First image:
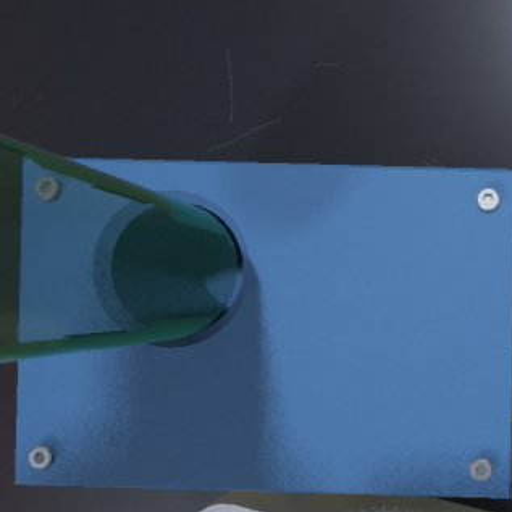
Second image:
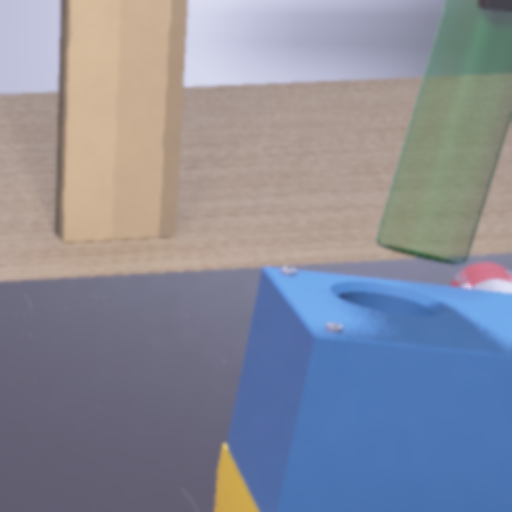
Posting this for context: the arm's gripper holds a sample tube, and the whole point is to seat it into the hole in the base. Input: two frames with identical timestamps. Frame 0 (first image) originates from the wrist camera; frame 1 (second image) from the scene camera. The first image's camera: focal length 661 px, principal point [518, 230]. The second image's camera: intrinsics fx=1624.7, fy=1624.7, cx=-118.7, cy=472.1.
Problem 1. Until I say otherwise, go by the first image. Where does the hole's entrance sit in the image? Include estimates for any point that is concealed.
[171, 268]
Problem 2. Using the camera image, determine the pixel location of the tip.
[168, 270]
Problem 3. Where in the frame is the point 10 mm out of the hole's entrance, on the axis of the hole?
[138, 272]
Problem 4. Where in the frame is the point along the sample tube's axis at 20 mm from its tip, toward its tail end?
[102, 263]
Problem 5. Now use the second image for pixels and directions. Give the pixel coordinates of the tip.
[419, 254]
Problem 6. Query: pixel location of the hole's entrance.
[387, 298]
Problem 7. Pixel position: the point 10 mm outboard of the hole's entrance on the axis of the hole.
[396, 258]
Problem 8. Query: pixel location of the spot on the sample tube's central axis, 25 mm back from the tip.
[450, 153]
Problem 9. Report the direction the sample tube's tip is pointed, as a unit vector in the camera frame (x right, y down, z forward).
[-0.20, 0.94, 0.27]
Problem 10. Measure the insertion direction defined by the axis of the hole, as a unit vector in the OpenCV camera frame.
[-0.10, 0.92, 0.38]
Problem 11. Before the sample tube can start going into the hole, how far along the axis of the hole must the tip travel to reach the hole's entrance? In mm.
12 mm
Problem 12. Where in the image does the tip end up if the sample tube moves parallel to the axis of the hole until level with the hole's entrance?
[408, 299]
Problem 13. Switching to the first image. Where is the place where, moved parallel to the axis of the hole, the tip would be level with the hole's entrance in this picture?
[202, 266]
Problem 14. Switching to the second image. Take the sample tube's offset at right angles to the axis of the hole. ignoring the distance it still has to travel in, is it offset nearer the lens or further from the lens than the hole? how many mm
further from the lens, 2 mm
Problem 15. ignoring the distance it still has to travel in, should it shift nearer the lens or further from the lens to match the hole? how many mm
nearer the lens, 2 mm
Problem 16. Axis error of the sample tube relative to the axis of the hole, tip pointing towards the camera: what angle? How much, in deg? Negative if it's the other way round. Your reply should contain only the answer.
8
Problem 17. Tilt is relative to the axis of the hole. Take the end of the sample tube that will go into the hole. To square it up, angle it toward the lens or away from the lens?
Away from the lens
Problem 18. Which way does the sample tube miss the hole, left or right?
right
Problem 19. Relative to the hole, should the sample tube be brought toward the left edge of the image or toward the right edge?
It should be brought toward the left edge.
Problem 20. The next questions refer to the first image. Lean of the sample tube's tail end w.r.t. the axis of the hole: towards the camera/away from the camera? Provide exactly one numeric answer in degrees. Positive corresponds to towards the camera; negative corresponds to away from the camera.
7
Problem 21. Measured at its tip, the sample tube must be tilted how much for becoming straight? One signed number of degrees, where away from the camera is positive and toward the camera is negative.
-7°
